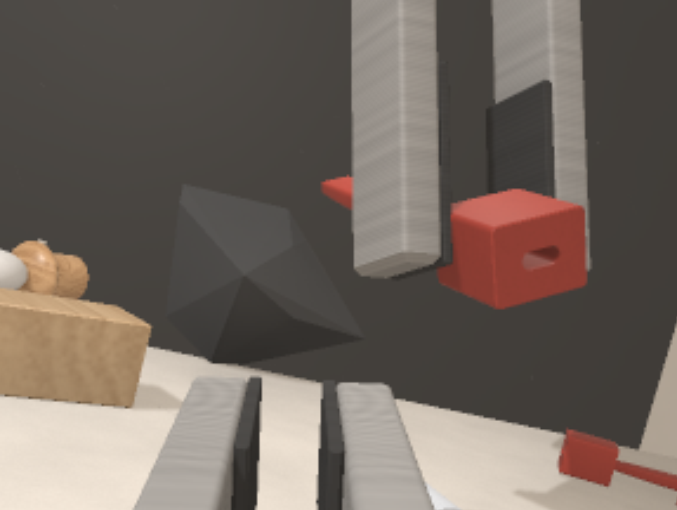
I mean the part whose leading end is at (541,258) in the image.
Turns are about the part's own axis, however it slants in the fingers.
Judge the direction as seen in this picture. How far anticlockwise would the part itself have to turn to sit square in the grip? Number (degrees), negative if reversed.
-18
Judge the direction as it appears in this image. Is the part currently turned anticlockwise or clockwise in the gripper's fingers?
Anticlockwise
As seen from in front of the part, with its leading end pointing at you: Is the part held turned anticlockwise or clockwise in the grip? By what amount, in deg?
18 degrees anticlockwise
